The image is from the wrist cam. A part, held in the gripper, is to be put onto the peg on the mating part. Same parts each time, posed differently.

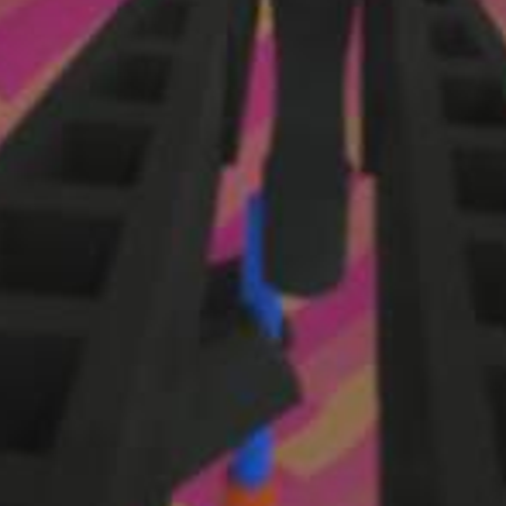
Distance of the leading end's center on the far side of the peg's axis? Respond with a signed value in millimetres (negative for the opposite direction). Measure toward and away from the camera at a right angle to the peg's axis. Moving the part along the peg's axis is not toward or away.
-16.1

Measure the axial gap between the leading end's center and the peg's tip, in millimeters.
2.9 mm

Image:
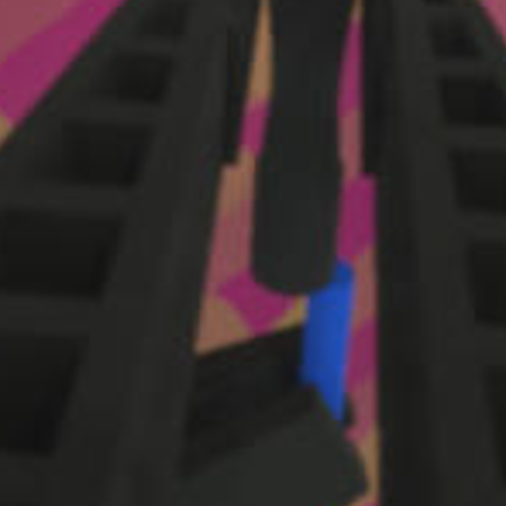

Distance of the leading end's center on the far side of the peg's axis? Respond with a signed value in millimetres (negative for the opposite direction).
-0.2

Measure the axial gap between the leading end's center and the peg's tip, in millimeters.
0.2 mm

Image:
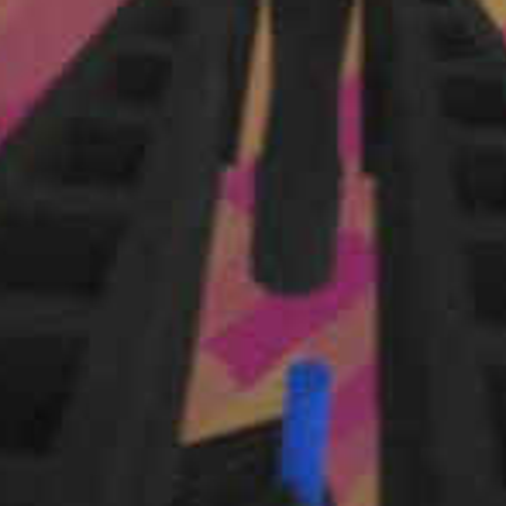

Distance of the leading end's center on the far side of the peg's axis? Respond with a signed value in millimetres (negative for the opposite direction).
3.1

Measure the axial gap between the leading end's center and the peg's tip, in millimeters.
12.0 mm

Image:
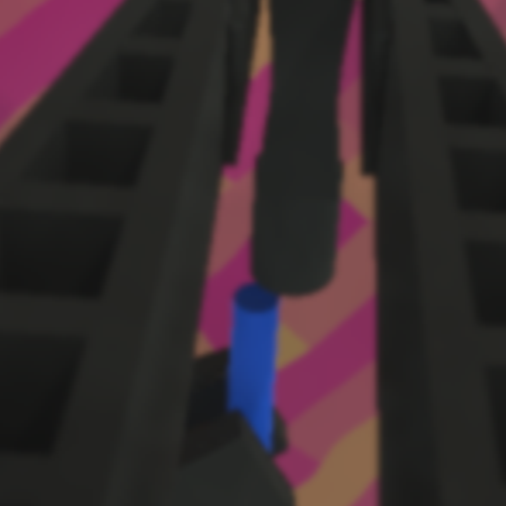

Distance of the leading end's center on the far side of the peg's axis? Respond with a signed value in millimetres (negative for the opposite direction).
3.7

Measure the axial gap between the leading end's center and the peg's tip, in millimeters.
0.8 mm

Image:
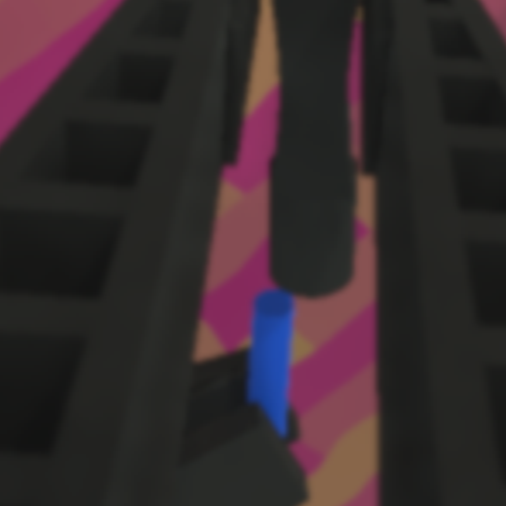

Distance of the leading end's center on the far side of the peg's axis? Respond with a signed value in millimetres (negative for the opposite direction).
-10.4

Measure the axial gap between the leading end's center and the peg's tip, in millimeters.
13.6 mm

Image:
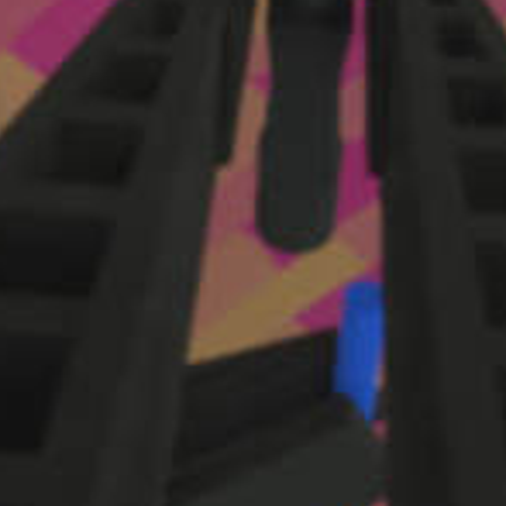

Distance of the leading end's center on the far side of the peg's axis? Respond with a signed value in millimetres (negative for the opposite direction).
5.7

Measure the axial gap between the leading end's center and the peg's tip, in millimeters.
4.8 mm

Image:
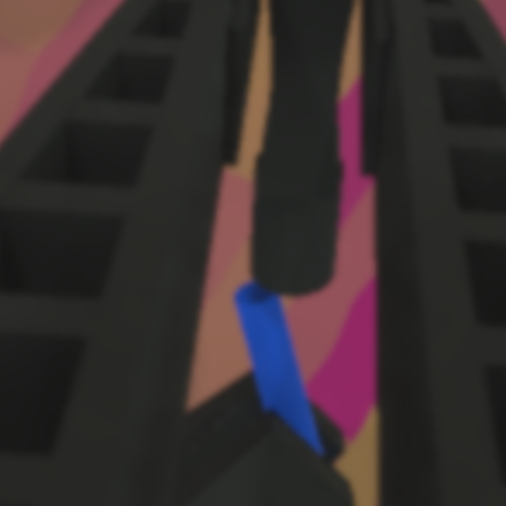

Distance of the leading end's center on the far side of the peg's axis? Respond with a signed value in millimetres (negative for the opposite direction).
-1.8

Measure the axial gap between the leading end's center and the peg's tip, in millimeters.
2.4 mm

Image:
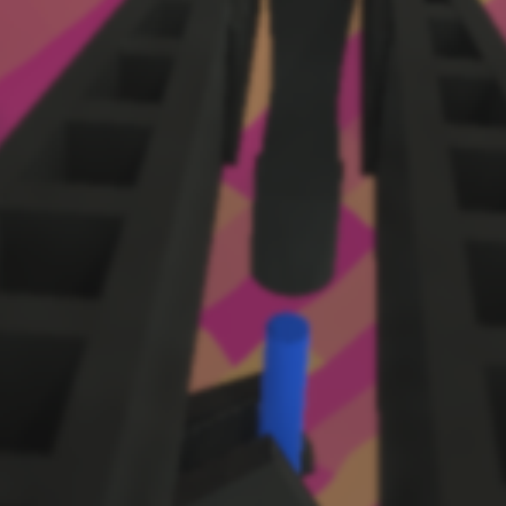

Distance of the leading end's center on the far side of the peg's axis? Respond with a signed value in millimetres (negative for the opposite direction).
0.0

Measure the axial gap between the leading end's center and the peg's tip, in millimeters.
8.1 mm
